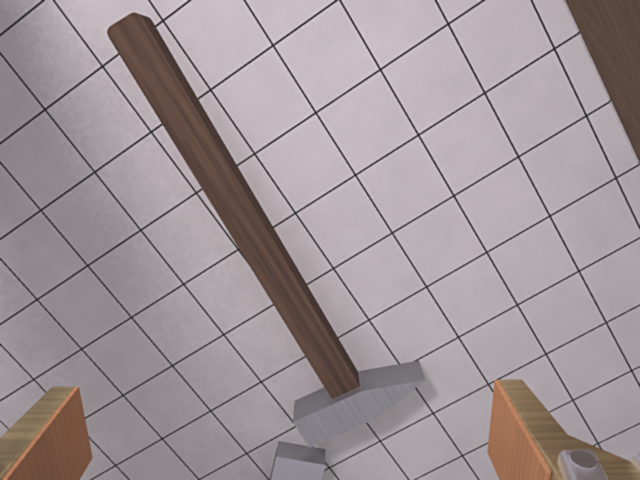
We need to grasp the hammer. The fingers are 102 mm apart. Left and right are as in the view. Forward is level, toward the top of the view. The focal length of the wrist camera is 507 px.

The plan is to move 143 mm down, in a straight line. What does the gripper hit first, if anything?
Nothing
